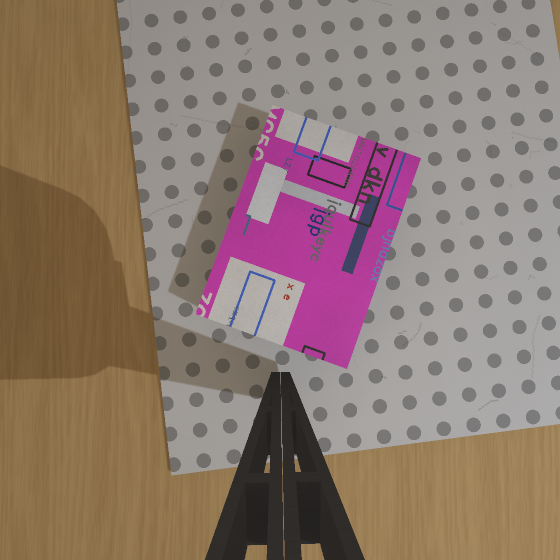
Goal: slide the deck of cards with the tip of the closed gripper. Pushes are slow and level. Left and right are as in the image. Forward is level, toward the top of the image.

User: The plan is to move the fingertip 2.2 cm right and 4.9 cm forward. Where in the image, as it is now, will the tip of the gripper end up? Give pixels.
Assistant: [330, 275]

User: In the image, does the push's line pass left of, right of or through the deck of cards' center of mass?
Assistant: Right of it

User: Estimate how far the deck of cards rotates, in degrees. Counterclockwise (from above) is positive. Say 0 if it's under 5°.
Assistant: 20

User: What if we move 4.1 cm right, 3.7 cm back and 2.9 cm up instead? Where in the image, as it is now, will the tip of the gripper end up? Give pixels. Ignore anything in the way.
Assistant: [400, 525]
